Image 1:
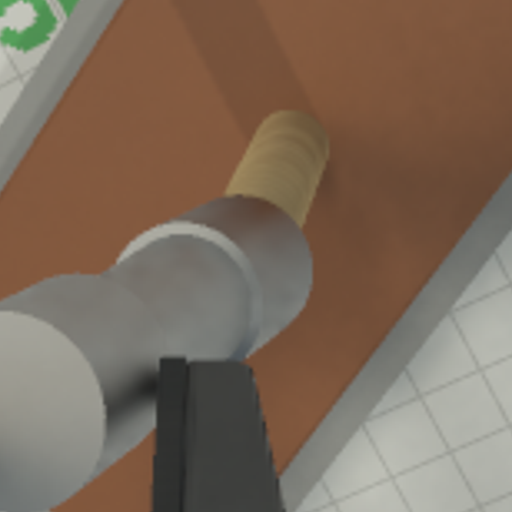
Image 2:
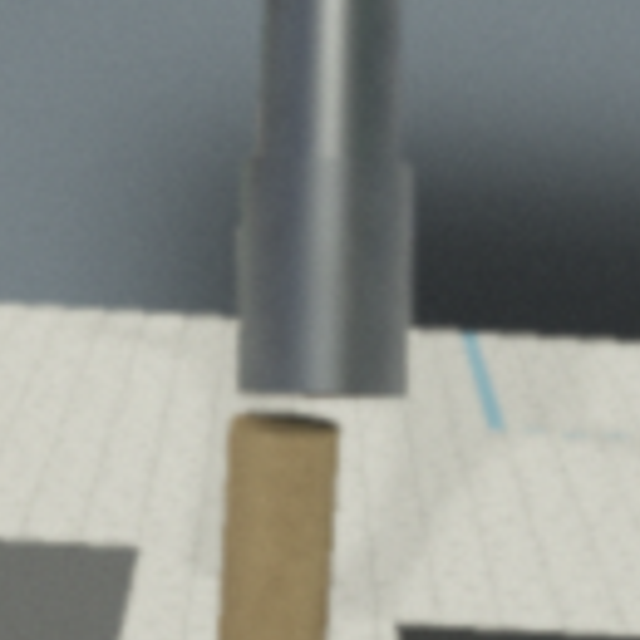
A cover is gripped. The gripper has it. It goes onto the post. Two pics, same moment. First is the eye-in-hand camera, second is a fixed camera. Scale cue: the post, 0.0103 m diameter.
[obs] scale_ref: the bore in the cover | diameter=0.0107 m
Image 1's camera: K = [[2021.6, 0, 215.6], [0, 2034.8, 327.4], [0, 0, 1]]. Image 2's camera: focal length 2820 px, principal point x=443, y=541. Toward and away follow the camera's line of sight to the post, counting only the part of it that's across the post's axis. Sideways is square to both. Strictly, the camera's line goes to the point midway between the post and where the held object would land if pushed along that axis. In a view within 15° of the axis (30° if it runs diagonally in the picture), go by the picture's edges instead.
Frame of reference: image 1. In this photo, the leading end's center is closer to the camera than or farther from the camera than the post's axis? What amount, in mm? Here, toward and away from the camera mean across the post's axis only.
3.8 mm closer

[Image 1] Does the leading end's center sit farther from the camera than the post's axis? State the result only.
no

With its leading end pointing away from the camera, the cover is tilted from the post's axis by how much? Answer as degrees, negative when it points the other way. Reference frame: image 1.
5.8

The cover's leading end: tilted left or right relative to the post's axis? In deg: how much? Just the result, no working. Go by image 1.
10.1° right
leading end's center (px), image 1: x=241, y=267
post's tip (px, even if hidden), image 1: x=228, y=290
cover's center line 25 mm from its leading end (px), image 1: x=172, y=310
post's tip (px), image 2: x=285, y=423
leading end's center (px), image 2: x=321, y=397
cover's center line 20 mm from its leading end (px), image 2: x=327, y=176
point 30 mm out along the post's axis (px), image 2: x=304, y=90
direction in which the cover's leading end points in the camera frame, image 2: [-0.03, 1.00, 0.06]
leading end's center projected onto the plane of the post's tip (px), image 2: x=320, y=420
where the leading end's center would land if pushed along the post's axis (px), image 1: x=244, y=261

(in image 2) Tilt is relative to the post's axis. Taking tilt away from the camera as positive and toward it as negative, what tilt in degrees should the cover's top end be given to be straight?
-11.4°

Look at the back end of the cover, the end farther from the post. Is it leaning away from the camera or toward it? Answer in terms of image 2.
Away

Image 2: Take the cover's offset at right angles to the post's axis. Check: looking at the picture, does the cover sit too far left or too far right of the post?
Too far right

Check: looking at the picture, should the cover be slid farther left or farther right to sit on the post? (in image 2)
Farther left
